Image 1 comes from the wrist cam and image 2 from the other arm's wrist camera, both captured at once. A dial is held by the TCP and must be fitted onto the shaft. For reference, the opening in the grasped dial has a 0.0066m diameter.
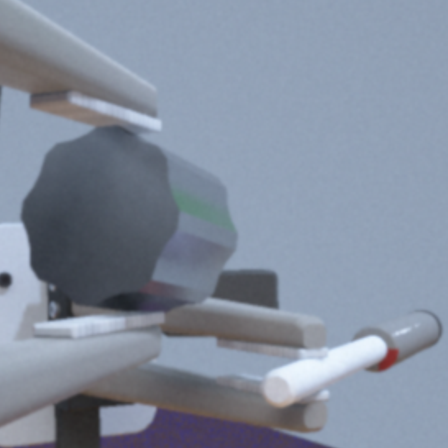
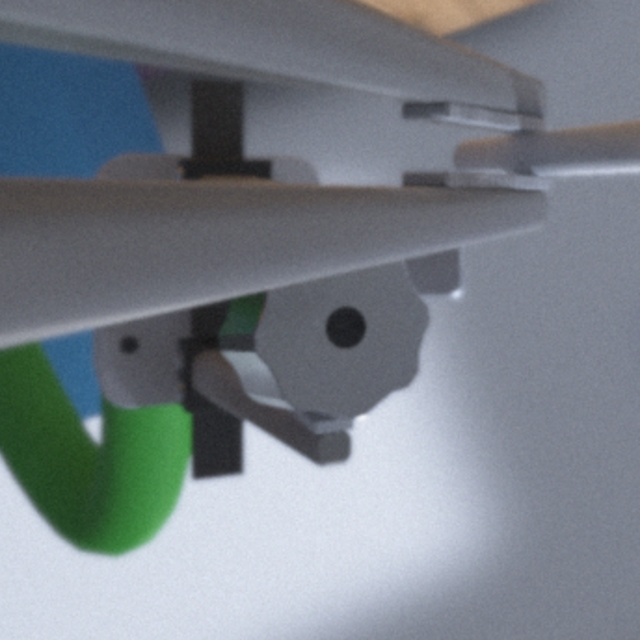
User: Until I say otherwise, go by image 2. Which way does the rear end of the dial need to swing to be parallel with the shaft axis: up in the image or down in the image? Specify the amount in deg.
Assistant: 7 degrees up
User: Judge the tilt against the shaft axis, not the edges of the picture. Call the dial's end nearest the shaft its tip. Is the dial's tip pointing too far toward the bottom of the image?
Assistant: No
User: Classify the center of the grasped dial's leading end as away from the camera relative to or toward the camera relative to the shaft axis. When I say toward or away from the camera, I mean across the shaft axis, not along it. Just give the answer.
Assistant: Toward
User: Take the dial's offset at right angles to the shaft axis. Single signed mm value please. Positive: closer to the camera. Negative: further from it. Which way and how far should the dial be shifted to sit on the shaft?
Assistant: -16.8
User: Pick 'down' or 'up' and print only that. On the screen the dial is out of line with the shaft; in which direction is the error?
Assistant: down
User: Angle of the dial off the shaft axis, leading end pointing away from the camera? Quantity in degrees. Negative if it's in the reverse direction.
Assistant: -1
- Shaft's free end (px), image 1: [277, 389]
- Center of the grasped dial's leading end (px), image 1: [163, 236]
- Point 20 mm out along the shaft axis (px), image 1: [232, 407]
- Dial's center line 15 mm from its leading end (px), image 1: [122, 223]
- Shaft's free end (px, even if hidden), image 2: [468, 159]
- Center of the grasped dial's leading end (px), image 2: [346, 327]
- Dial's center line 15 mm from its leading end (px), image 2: [316, 328]
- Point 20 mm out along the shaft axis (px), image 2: [418, 163]
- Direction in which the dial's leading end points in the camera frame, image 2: [0.49, -0.13, -0.86]
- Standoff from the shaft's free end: 2.2 mm
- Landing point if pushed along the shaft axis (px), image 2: [350, 329]
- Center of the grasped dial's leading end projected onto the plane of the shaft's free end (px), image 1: [169, 236]
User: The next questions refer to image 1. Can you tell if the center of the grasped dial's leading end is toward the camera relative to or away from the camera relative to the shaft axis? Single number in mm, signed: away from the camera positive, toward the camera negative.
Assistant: 15.8
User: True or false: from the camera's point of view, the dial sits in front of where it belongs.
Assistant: False
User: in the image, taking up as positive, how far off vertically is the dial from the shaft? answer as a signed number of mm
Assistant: +29.0 mm
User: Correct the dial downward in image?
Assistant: Yes
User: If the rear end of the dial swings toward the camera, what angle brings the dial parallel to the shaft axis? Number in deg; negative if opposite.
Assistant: -1
